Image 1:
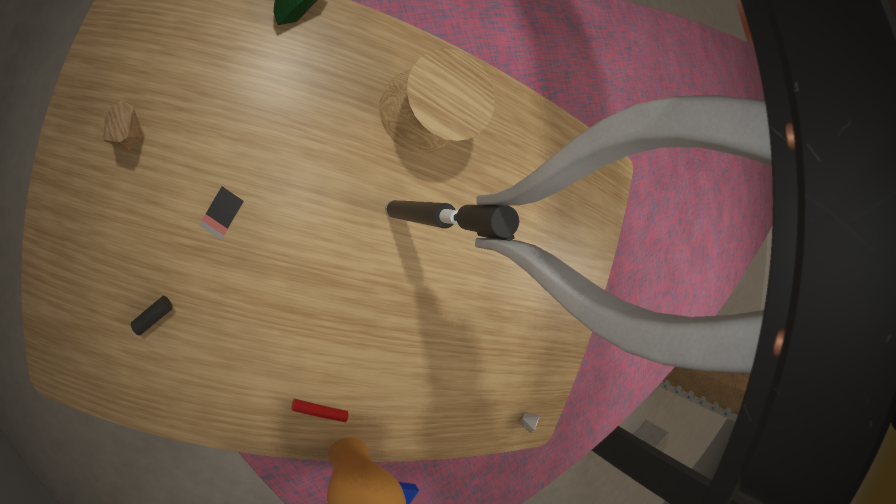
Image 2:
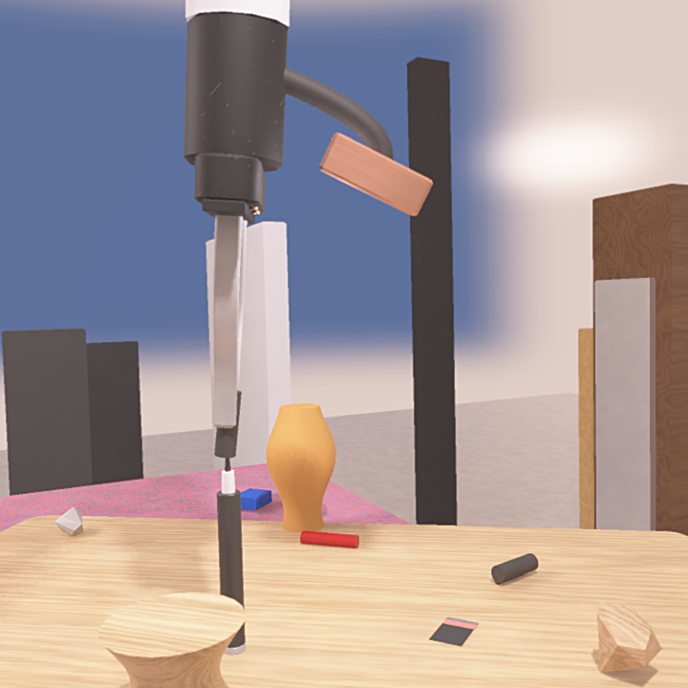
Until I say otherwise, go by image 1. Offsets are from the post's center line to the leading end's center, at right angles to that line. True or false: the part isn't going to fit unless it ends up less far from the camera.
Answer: True
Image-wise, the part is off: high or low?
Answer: High
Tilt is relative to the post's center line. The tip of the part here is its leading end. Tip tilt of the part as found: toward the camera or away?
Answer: As found, the tip is tilted 7° away from the camera.
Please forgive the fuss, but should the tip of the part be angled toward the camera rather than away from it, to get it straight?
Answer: Yes
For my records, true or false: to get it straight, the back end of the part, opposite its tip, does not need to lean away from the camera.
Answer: False
